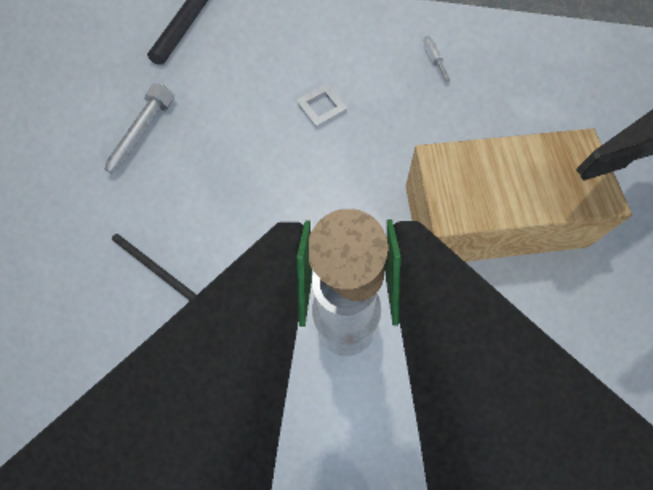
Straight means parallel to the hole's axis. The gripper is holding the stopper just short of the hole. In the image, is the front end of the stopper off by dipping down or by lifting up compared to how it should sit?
up
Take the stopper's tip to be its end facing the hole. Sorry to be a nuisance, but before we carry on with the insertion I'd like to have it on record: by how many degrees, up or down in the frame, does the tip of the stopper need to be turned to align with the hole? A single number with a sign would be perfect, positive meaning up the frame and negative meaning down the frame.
-5.9°
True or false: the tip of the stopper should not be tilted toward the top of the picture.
True
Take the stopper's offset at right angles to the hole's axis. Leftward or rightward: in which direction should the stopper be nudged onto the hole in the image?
Leftward
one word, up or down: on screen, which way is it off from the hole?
down
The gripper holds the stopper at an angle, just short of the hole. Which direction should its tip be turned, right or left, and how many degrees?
Left, 4.7 degrees
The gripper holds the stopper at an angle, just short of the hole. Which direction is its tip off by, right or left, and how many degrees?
Right, 4.7 degrees
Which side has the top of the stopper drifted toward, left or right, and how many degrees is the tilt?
Left, 4.7°
